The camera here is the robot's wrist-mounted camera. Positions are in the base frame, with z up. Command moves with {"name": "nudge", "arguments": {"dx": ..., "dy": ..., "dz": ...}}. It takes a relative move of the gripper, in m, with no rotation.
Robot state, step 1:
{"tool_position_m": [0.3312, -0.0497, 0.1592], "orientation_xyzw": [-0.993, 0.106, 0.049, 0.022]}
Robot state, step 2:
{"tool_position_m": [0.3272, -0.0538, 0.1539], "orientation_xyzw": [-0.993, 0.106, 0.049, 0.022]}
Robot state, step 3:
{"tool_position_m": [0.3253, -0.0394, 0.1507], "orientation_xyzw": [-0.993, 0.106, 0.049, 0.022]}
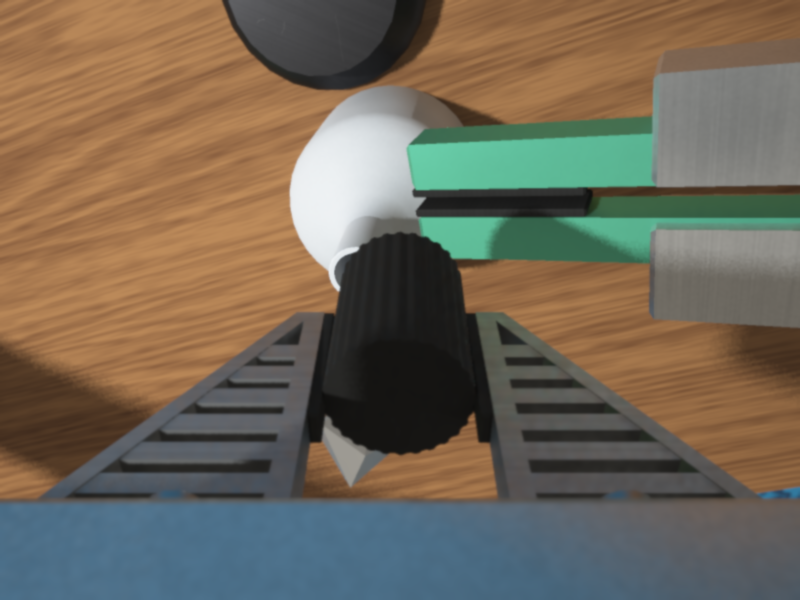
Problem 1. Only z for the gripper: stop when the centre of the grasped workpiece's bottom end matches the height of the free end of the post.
{"name": "nudge", "arguments": {"dx": 0.0000, "dy": 0.0000, "dz": -0.0338}}

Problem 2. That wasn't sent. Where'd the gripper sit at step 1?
[0.3312, -0.0497, 0.1592]

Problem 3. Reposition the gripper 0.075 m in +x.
{"name": "nudge", "arguments": {"dx": 0.0750, "dy": 0.0000, "dz": 0.0000}}
